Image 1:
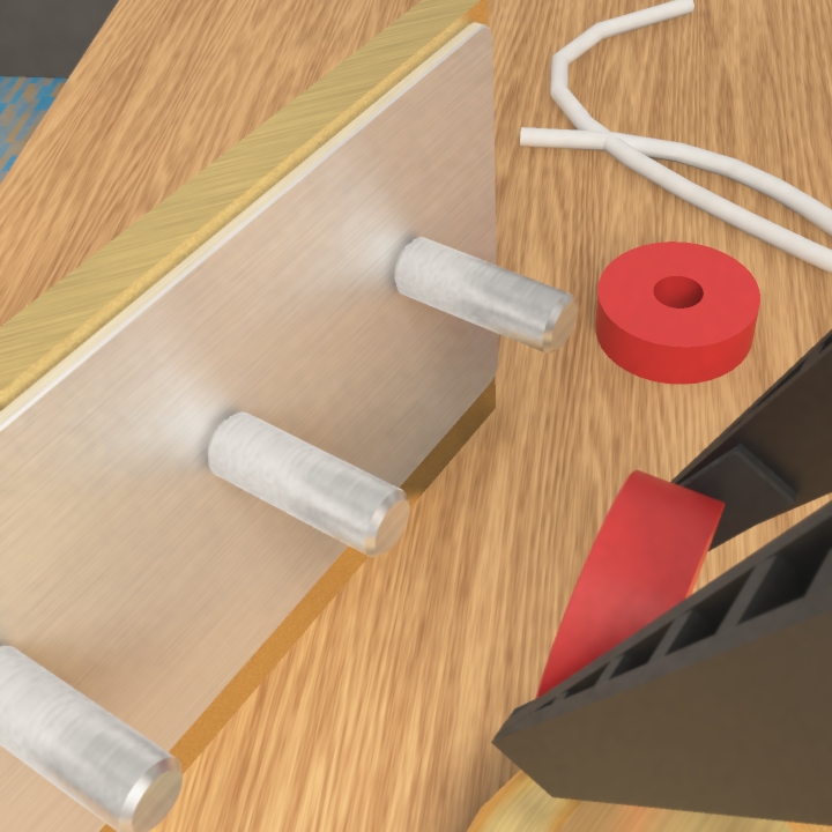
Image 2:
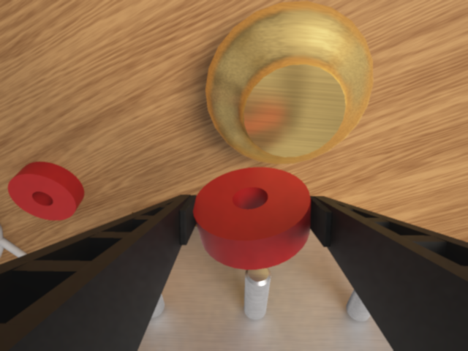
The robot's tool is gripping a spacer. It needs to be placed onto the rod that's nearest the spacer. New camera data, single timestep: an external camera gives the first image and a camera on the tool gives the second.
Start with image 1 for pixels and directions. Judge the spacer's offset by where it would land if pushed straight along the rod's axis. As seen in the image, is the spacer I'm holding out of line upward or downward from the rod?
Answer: upward

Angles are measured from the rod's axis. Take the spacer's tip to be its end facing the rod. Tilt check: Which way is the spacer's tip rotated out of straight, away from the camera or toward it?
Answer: The tip is rotated 9° toward the camera.

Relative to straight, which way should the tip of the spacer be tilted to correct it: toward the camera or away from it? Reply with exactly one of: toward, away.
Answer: away

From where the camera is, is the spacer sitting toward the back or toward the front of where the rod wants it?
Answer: back

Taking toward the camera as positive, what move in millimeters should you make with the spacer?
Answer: 1.3 mm

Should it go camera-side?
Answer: Yes.

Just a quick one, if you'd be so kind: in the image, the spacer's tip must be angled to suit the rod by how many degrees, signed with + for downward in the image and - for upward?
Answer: -4°

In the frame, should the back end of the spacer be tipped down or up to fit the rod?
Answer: down

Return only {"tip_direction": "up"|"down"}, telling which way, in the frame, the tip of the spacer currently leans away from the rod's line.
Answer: {"tip_direction": "down"}
